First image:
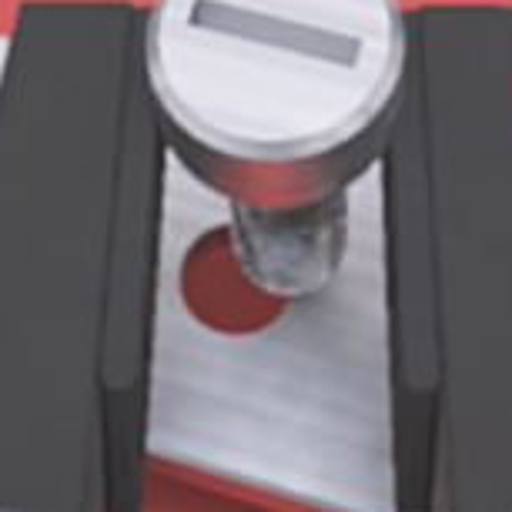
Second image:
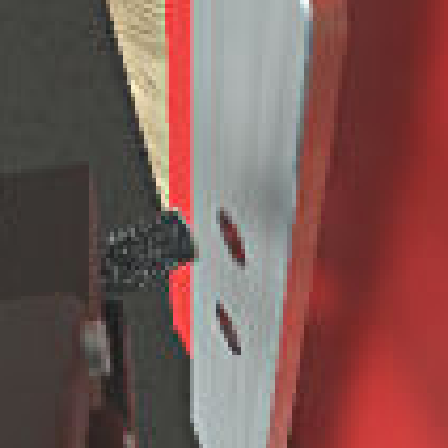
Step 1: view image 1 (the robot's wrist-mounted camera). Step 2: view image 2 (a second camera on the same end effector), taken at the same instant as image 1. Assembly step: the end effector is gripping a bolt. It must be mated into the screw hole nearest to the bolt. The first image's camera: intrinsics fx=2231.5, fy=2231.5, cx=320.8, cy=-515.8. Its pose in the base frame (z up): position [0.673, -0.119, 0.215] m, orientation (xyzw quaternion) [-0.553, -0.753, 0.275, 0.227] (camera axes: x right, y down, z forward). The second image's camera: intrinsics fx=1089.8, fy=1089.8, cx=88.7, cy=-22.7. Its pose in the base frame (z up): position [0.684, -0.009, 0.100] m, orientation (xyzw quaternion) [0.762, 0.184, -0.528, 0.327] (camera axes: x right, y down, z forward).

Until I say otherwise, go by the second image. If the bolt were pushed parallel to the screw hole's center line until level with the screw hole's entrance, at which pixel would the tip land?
[228, 216]
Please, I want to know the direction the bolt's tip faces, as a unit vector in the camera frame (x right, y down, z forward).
[0.91, -0.36, 0.20]
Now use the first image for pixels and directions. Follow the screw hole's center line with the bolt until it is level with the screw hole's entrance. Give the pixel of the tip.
[289, 276]
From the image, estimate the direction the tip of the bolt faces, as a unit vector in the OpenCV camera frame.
[0.02, 0.66, 0.75]
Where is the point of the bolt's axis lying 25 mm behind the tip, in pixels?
[277, 71]
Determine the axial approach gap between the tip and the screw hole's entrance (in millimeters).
6 mm
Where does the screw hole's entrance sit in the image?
[236, 277]
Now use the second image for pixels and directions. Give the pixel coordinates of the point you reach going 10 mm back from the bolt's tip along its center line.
[118, 264]
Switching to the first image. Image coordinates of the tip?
[292, 240]
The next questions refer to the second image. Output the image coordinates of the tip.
[187, 233]
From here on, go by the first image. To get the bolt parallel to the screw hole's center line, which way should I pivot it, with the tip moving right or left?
Left
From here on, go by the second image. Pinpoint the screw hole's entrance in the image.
[231, 238]
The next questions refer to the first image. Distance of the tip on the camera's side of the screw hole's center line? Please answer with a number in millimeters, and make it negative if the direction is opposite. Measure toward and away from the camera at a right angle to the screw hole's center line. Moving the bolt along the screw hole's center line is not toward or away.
0
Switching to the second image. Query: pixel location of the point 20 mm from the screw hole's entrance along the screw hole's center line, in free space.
[94, 293]
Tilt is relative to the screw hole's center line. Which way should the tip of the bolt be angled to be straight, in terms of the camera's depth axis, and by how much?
Away from the camera, 2°
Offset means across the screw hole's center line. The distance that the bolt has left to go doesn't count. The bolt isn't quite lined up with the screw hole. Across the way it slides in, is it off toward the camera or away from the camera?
toward
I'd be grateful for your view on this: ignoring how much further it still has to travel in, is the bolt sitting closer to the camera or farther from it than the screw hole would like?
closer
